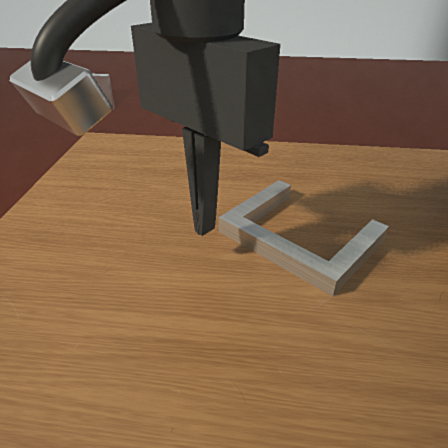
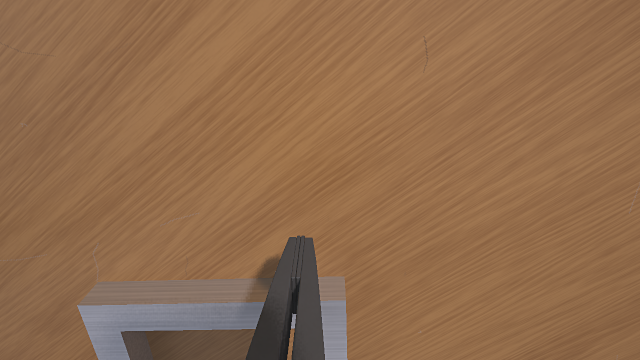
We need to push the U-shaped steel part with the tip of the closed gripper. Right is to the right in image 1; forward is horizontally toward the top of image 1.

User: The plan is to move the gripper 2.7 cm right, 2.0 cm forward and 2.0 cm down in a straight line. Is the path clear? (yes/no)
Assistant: no
